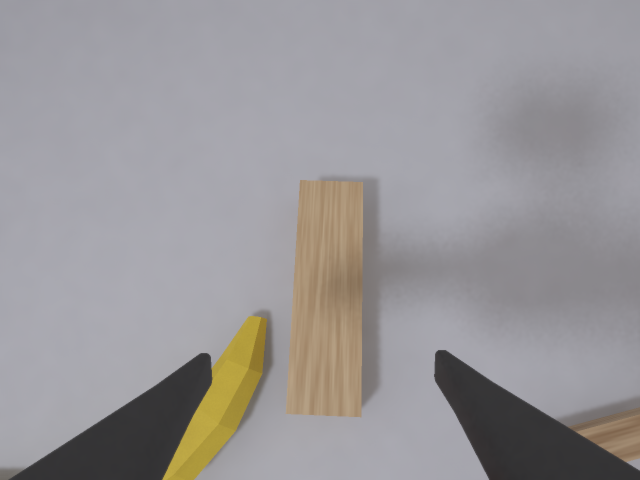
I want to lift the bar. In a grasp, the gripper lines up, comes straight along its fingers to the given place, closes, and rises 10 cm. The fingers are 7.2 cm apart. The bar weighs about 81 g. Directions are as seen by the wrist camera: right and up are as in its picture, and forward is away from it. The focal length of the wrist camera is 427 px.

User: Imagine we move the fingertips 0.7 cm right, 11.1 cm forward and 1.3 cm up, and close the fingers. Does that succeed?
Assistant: Yes.

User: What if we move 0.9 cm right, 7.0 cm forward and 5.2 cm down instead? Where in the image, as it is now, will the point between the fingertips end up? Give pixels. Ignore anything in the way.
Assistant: [341, 430]

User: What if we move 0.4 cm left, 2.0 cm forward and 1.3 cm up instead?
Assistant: [311, 314]

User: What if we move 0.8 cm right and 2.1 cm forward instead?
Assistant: [345, 350]
